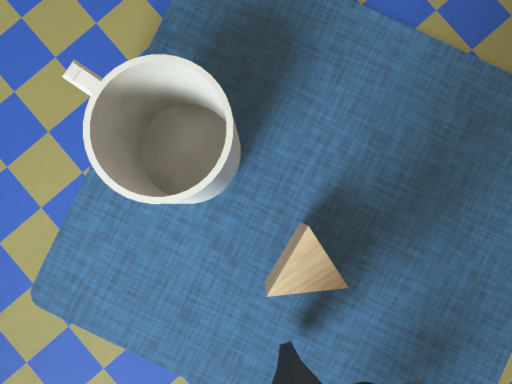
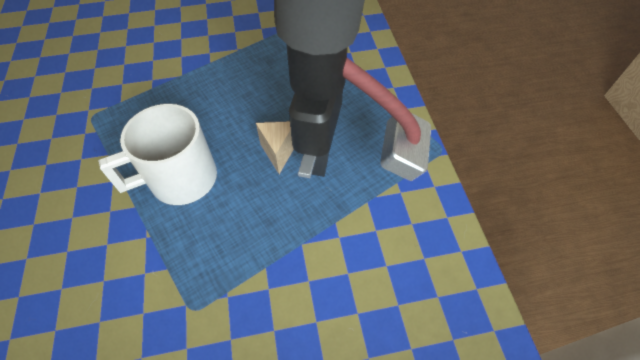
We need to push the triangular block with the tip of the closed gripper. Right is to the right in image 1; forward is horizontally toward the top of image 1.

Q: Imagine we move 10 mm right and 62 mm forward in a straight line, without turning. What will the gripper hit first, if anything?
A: The triangular block
